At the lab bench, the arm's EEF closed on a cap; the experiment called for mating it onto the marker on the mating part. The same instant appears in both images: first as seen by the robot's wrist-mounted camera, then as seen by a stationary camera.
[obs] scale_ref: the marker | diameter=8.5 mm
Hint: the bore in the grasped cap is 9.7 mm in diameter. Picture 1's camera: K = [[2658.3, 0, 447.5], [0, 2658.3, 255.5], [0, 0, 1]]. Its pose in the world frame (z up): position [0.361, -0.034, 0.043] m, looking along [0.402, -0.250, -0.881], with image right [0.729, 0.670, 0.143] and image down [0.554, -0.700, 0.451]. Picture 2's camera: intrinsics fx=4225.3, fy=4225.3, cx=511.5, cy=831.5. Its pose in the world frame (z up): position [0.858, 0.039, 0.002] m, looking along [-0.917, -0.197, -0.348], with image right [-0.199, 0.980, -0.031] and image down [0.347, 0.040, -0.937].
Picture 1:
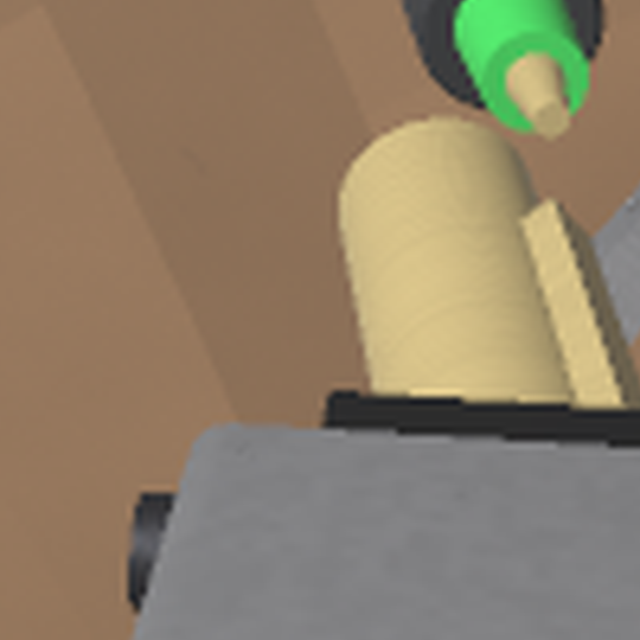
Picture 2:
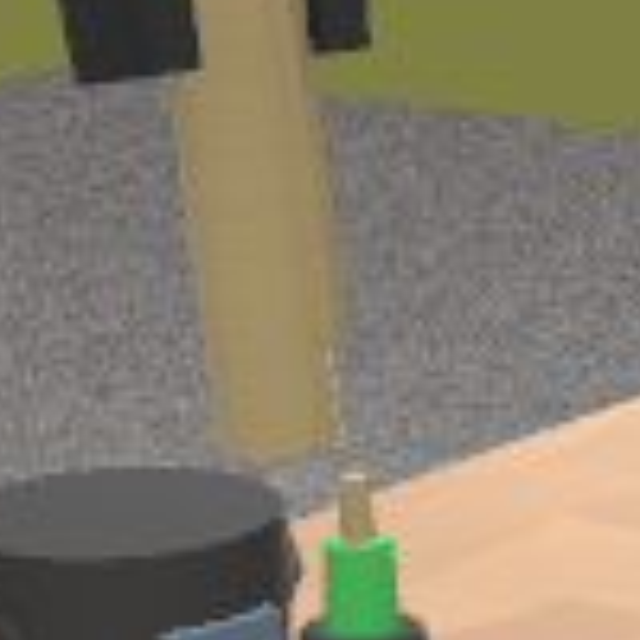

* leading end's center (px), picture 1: (435, 203)
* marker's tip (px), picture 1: (552, 120)
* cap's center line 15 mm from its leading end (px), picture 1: (467, 325)
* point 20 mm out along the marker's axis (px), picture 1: (610, 252)
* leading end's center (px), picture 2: (280, 442)
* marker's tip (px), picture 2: (354, 477)
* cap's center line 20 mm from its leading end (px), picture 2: (256, 262)
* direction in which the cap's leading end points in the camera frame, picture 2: [0.11, 0.92, 0.38]
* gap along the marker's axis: 2.8 mm
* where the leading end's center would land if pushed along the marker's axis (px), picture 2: (282, 467)
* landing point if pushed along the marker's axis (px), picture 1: (430, 185)
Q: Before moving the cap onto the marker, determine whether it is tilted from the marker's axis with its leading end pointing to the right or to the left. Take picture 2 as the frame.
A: right
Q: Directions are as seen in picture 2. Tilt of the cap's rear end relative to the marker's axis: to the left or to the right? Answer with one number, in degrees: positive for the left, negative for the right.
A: +5
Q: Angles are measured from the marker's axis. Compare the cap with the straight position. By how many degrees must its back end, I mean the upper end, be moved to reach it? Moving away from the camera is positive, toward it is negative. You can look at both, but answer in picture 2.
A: +2°
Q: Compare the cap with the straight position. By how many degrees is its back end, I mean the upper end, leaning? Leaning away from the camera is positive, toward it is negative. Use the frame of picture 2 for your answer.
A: -2°
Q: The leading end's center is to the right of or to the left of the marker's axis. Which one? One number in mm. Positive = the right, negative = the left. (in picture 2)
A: -7.8
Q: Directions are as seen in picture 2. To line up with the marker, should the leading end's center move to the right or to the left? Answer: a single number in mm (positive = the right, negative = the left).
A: +7.8
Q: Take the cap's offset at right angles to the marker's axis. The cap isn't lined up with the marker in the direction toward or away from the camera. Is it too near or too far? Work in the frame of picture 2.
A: Too far
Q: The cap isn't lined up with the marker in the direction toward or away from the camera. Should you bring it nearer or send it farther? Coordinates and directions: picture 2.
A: Nearer
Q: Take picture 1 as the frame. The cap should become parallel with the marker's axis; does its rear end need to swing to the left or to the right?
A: right
